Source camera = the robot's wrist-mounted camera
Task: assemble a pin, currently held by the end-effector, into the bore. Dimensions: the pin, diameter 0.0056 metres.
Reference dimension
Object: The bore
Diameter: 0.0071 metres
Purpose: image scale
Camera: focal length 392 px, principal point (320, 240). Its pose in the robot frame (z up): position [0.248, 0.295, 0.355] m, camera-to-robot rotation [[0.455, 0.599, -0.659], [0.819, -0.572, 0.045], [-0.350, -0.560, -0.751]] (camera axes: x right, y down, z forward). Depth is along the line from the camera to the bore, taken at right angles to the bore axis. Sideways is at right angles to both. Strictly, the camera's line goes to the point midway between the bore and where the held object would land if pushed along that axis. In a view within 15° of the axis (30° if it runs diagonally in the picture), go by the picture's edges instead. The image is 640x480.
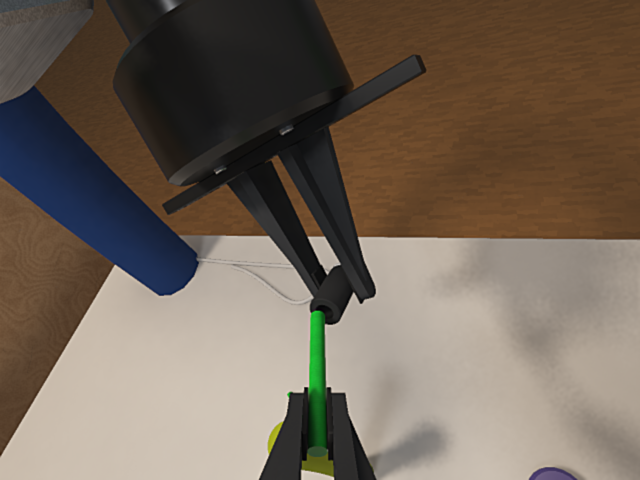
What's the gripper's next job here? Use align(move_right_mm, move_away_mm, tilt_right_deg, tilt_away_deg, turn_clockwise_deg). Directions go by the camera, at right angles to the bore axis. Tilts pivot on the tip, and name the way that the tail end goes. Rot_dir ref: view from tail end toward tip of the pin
align(1.7, -1.1, -20, 8, 0)
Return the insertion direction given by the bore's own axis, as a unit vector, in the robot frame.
[-0.65, 0.63, -0.42]
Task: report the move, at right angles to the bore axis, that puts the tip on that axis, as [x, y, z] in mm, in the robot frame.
[1.4, 1.5, 0.0]
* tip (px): (317, 316)
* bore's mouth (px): (324, 312)
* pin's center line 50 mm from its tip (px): (317, 444)
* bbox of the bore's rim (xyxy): [316, 305, 333, 319]
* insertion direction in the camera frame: [0.37, -0.51, 0.77]
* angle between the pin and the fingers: 18 degrees
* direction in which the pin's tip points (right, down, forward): [-0.01, -0.55, 0.83]
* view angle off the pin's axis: 44 degrees
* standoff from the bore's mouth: 2.5 mm
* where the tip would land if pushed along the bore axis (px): (319, 312)
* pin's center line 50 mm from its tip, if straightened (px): (252, 432)
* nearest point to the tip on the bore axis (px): (322, 316)
